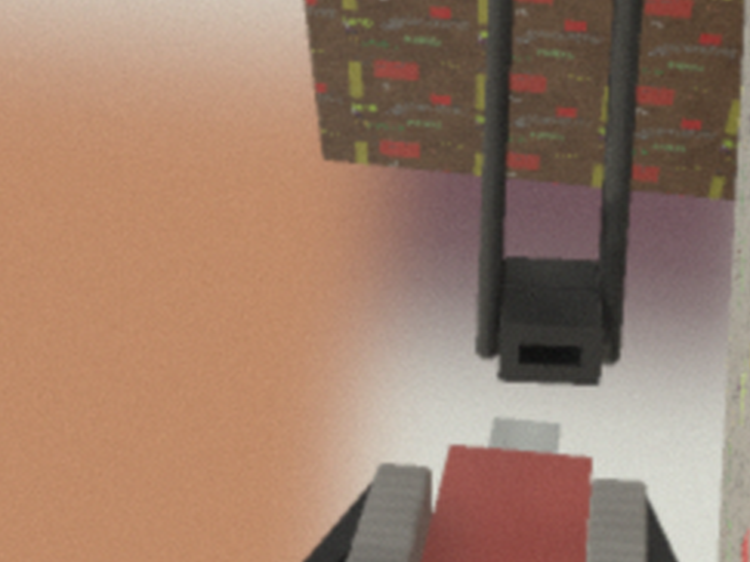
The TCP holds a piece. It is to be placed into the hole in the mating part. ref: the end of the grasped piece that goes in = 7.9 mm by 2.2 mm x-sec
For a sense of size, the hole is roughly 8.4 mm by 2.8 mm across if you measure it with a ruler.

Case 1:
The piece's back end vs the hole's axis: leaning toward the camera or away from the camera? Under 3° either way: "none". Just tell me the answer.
none
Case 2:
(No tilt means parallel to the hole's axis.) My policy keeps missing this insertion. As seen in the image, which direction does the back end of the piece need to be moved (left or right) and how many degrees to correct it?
Right, 3 degrees
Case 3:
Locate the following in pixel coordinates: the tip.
(526, 428)
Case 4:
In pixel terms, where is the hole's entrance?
(550, 355)
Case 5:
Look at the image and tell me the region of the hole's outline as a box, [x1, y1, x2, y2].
[517, 343, 583, 366]
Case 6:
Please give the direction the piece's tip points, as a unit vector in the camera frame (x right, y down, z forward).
[0.06, -0.54, 0.84]
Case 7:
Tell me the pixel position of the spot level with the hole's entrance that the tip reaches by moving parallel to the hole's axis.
(528, 350)
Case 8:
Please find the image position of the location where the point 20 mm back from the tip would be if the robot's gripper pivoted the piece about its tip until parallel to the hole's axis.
(525, 503)
